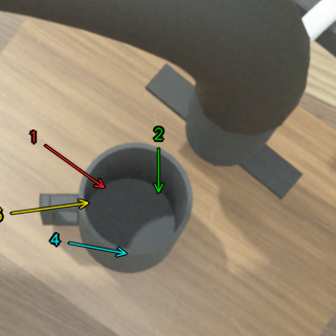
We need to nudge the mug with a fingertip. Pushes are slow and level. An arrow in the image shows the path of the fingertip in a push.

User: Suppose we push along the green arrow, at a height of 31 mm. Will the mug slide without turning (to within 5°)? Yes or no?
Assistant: No

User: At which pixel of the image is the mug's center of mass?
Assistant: [123, 213]

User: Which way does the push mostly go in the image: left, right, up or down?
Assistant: down

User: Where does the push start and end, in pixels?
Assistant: From [158, 148] to [158, 191]
